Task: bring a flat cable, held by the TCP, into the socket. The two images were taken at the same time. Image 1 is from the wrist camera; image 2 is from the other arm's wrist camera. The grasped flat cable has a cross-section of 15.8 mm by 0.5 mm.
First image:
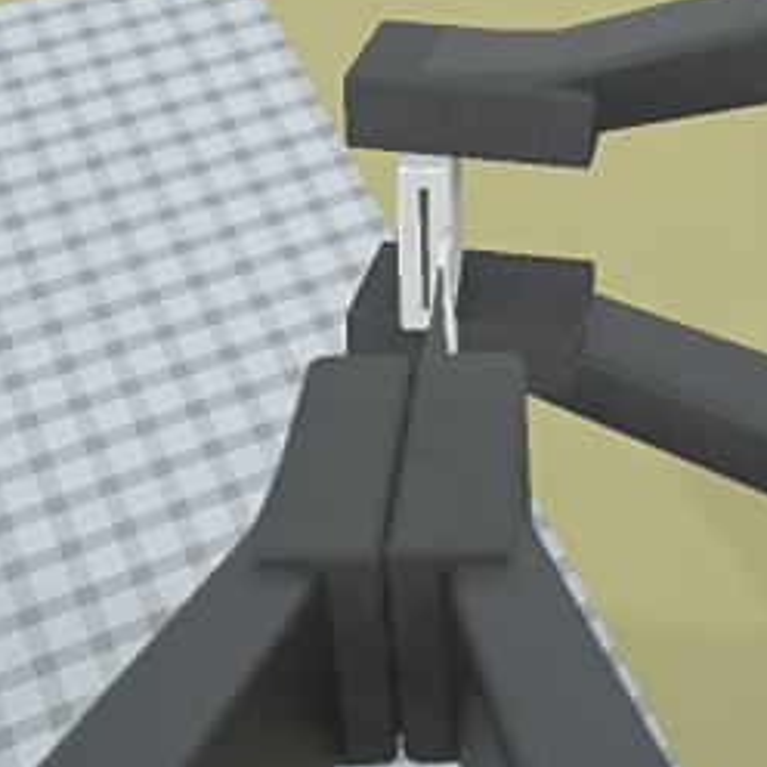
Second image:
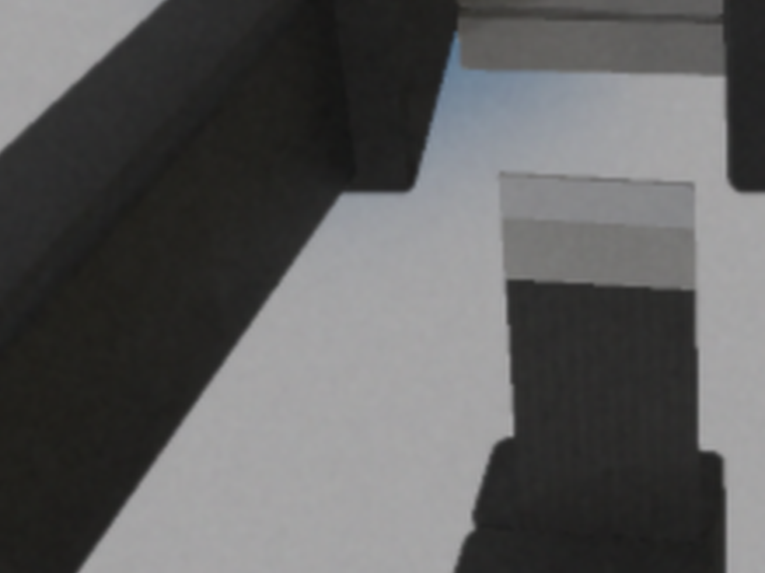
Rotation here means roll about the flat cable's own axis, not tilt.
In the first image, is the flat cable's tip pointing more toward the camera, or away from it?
Away

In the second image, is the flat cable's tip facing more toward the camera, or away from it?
Toward
